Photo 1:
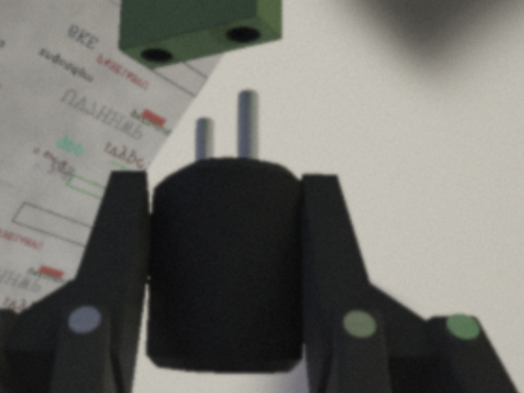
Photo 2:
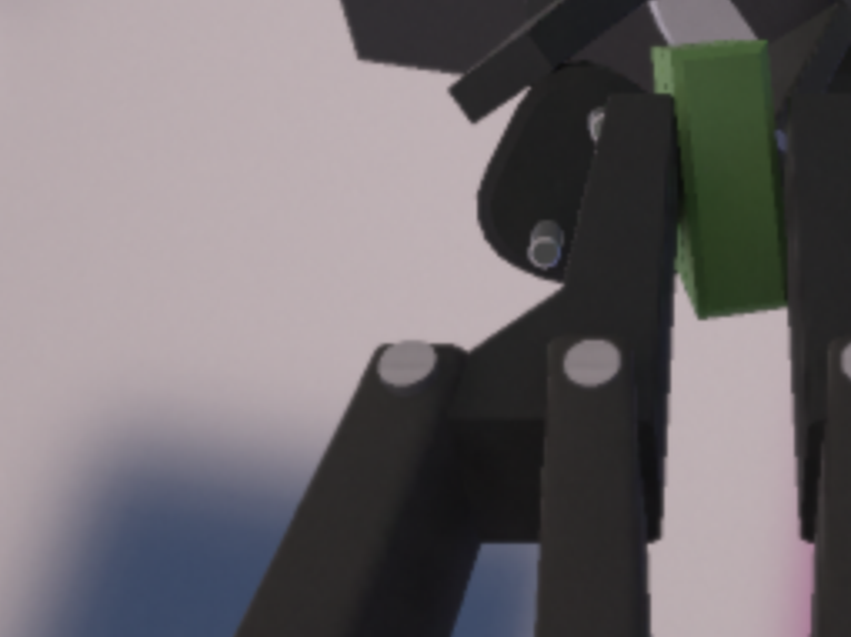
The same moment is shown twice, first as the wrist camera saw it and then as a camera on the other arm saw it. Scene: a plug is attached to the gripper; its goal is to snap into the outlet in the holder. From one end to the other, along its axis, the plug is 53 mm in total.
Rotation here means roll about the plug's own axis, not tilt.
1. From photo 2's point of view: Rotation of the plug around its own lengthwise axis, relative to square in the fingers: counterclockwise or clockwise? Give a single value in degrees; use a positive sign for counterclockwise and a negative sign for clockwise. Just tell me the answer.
+28
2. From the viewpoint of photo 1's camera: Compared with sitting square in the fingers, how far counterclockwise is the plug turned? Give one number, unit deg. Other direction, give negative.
-28
